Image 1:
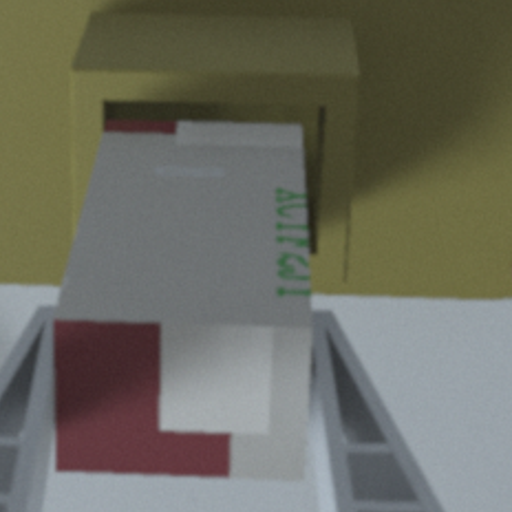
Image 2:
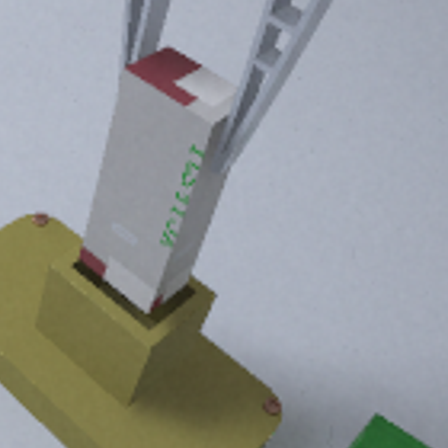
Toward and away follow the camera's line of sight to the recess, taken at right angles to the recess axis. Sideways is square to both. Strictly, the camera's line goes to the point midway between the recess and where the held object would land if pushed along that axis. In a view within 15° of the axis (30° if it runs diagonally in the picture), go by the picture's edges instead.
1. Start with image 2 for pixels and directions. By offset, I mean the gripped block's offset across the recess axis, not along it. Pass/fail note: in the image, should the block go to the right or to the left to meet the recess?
To the right

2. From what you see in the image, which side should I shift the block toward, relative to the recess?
The right

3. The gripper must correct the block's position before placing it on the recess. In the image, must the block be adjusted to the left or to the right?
To the right
